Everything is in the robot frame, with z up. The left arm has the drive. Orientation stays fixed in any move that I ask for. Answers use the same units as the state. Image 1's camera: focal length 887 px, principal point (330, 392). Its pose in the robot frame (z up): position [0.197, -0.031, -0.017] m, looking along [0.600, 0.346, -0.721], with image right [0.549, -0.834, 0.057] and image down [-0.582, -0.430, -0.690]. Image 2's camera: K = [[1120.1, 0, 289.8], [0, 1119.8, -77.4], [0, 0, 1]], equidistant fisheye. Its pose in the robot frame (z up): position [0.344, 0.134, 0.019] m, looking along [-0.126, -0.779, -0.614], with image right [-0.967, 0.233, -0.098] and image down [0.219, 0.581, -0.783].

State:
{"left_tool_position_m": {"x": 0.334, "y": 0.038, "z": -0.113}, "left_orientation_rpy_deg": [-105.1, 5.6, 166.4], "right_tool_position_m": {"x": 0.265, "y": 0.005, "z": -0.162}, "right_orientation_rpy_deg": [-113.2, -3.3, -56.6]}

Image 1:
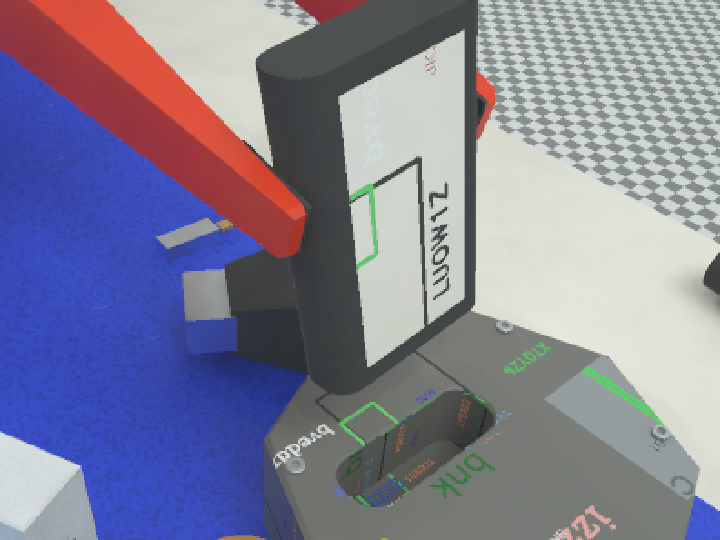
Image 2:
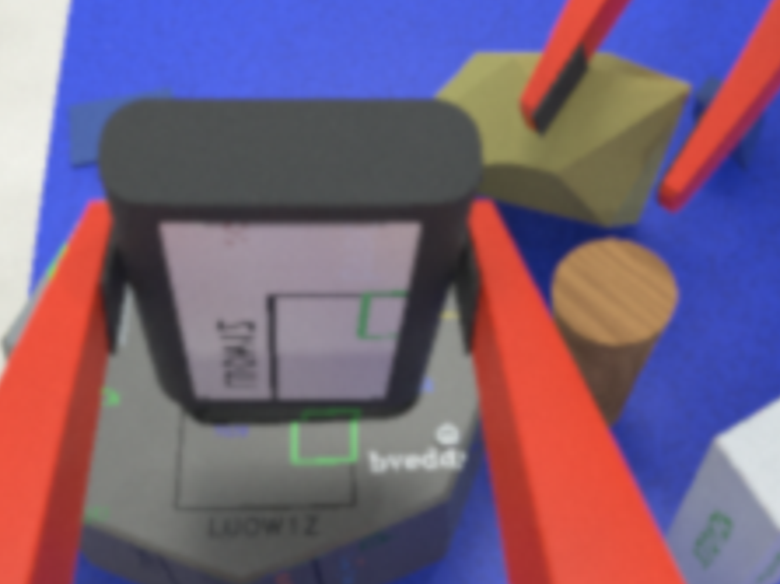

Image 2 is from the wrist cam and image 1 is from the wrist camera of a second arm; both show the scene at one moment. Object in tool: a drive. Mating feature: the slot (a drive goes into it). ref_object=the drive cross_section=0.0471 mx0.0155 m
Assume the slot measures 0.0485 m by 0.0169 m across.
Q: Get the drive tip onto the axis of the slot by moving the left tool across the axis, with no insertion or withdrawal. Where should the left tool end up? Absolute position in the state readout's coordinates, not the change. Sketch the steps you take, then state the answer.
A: Now at {"x": 0.334, "y": 0.038, "z": -0.113}
Move by {"x": -0.002, "y": -0.012, "z": 0.000}
x: 0.334 - 0.002 = 0.332
y: 0.038 - 0.012 = 0.026
z: -0.113 + 0.000 = -0.113
Answer: {"x": 0.332, "y": 0.026, "z": -0.113}
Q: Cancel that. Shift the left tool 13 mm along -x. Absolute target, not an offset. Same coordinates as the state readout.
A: {"x": 0.321, "y": 0.038, "z": -0.113}
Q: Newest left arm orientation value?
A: [-105.1, 5.6, 166.4]
